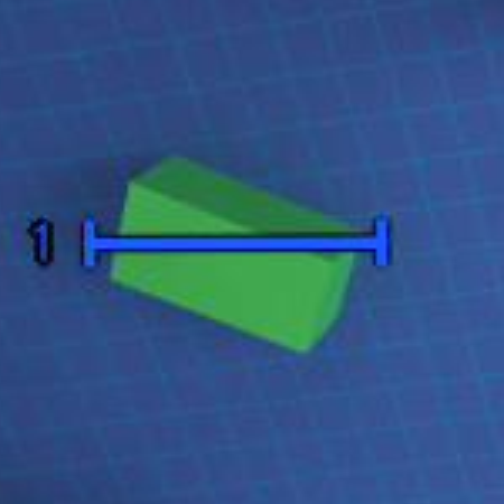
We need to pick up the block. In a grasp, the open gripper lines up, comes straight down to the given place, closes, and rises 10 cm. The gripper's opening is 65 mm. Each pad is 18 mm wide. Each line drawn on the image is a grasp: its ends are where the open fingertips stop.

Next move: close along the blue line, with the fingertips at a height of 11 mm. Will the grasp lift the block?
Yes
